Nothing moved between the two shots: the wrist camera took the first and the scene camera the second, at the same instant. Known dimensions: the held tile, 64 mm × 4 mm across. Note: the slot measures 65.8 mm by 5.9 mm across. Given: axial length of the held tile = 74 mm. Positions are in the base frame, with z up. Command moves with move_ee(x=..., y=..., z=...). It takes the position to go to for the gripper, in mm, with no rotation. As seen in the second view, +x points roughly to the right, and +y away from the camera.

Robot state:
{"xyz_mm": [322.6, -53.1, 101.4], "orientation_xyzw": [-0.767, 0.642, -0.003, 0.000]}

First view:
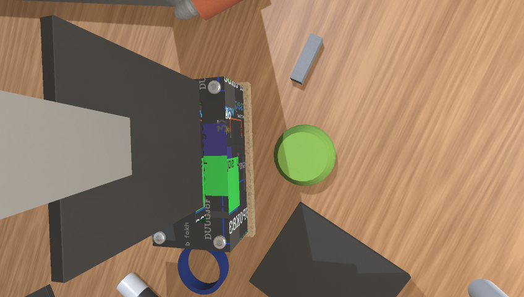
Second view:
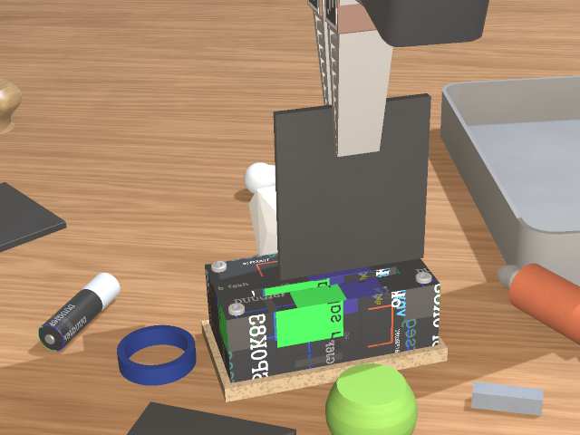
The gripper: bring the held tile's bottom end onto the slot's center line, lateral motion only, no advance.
move_ee(x=312.0, y=-51.2, z=101.4)

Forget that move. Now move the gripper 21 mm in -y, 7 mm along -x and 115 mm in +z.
move_ee(x=315.6, y=-74.1, z=216.4)
